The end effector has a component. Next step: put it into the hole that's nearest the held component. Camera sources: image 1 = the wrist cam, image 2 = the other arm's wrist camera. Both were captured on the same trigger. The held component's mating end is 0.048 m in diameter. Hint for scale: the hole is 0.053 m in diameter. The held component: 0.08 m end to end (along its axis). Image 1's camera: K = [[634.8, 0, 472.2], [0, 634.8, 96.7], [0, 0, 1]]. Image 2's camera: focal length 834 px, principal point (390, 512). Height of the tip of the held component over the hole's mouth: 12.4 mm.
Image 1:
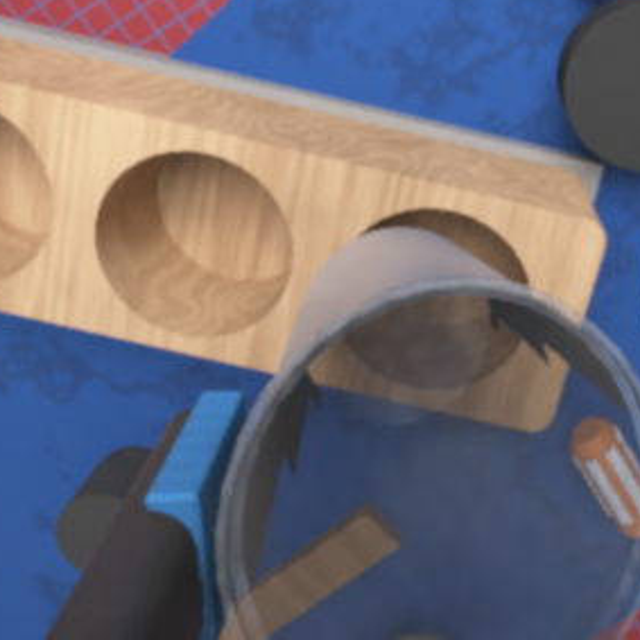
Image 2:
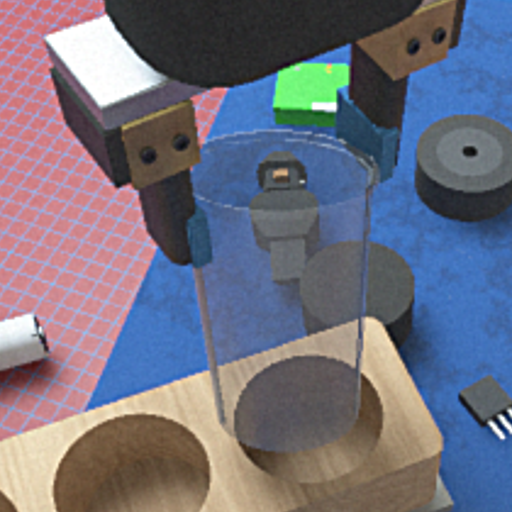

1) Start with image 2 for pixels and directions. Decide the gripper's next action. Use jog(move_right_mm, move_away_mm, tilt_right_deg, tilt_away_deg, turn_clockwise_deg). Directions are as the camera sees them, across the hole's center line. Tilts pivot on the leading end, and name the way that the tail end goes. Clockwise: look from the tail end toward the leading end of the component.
jog(6.5, 2.7, -5, -21, 0)
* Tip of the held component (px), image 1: (398, 325)
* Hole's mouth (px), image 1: (431, 302)
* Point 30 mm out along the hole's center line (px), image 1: (418, 374)
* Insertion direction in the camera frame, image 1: [0.03, -0.21, 0.98]
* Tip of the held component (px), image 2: (288, 406)
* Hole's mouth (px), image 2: (308, 416)
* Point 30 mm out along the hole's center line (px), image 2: (302, 367)
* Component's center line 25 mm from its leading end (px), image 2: (285, 343)
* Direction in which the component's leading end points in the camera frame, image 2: [-0.05, 0.72, 0.69]
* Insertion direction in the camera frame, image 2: [-0.02, 0.42, 0.91]
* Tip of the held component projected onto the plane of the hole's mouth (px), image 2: (291, 425)
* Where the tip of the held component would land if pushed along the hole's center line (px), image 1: (405, 299)
